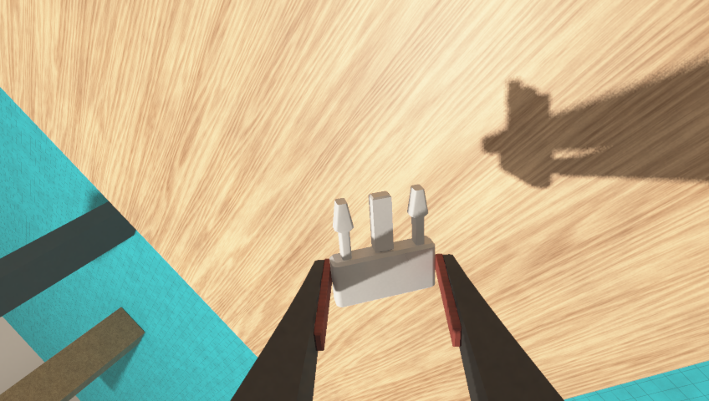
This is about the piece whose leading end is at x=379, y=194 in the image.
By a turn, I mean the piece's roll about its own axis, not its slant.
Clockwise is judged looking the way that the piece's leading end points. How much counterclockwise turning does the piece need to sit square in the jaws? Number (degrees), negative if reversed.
17
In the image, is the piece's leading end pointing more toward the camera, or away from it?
Toward
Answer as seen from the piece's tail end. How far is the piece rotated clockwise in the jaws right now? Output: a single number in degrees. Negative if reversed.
17
